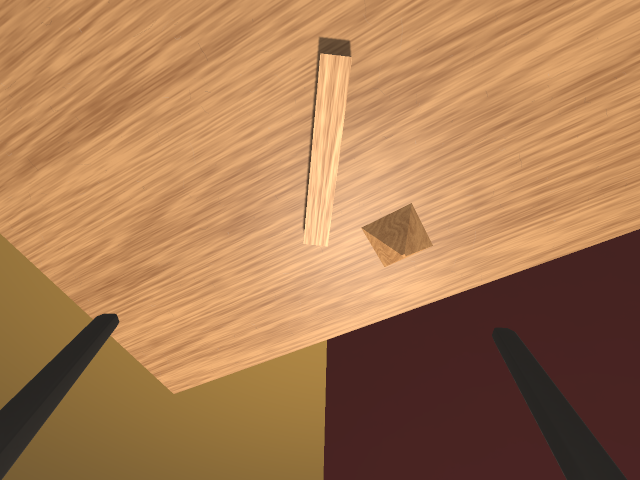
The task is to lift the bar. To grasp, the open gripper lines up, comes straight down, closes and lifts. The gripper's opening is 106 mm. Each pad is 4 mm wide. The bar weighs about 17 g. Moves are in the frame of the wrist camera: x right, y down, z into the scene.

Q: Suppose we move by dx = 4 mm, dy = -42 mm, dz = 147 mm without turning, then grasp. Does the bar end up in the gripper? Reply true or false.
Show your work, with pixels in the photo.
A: Open fingertips: [244, 213] and [393, 217]
Their height above the table: 9 mm
Way in: clear.
The fingers overlap it by 4 mm from their tips.
Width at the pads: 17 mm
Once gripped, the pads press on it about 5° from head-on.
Weight: about 17 g
Center of mass: [324, 160], 39 mm horizontally from the middle of where it's gripped
The pads can hold that.
Answer: true
